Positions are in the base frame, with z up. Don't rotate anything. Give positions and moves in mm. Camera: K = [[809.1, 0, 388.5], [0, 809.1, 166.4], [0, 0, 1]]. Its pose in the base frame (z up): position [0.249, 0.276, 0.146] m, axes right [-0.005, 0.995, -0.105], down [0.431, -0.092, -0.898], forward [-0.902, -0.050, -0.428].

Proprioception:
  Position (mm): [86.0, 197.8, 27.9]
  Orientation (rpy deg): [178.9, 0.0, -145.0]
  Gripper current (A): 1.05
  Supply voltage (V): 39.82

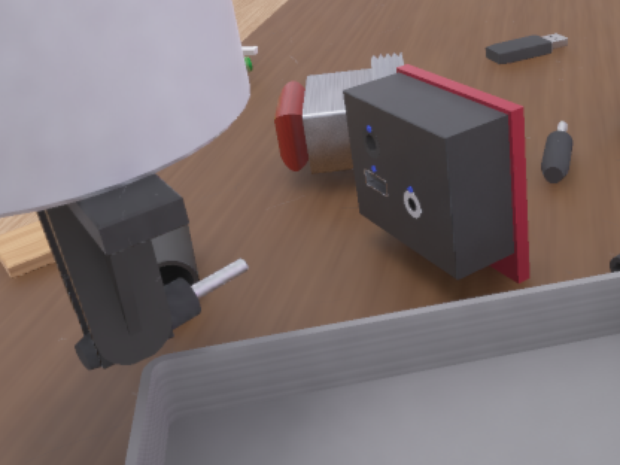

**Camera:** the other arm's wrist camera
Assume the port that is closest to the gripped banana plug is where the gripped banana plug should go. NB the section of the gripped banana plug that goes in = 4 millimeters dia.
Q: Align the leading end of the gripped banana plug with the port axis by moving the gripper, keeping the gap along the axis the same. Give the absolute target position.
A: [86.0, 197.8, 25.0]

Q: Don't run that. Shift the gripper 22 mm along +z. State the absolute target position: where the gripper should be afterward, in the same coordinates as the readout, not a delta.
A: [86.0, 197.8, 49.9]
